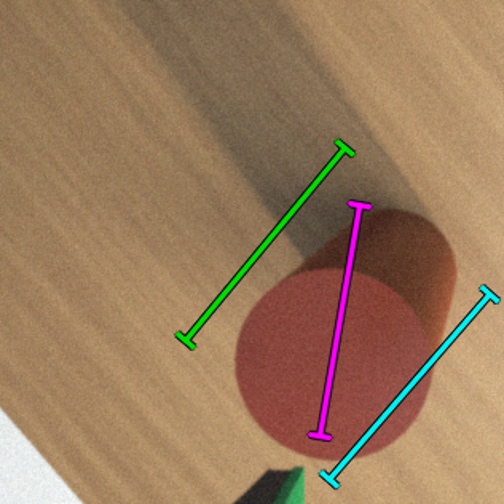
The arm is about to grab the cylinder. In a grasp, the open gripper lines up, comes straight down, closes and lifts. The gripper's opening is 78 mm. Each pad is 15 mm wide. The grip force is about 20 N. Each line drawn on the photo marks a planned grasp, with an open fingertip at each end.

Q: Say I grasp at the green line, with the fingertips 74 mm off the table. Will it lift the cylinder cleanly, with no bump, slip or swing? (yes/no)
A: no
